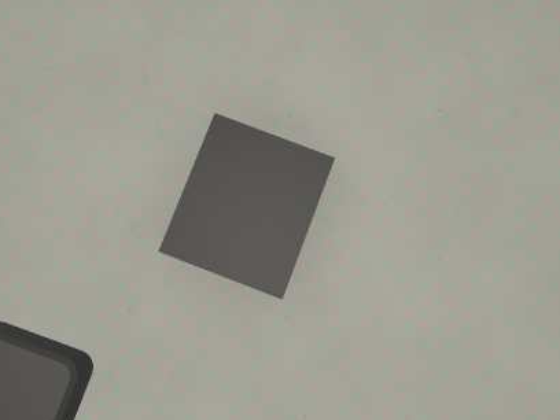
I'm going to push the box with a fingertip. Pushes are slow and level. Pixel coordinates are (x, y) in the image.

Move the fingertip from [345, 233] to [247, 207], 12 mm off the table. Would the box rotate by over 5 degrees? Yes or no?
No
